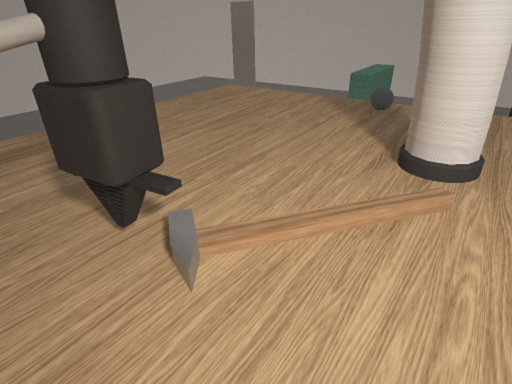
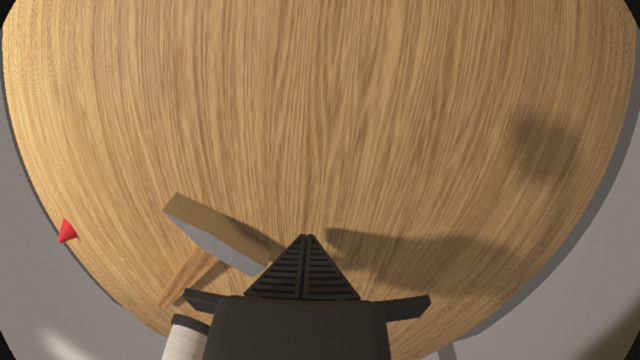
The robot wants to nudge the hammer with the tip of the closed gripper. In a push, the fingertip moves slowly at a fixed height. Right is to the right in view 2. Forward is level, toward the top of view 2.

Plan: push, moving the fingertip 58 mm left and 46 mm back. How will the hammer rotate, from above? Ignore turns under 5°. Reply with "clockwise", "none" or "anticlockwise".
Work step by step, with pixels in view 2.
The push goes from [307, 241] to [237, 275].
In view 2, it goes mostly left.
The center of mass is at [213, 251].
The push's line passes below the center of mass.
Pushing left, below the center of mass, turns it clockwise.
Answer: clockwise
